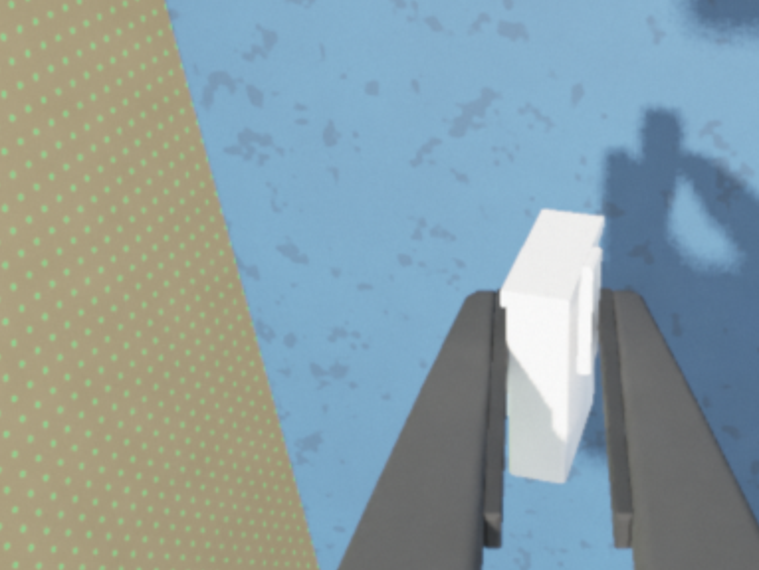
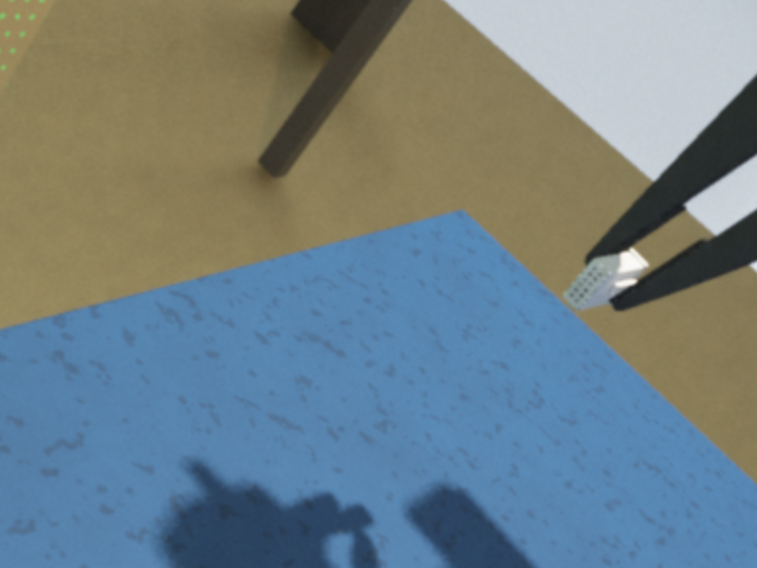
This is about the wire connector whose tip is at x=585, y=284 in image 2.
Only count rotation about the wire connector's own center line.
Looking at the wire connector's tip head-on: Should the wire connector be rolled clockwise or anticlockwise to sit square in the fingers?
Clockwise
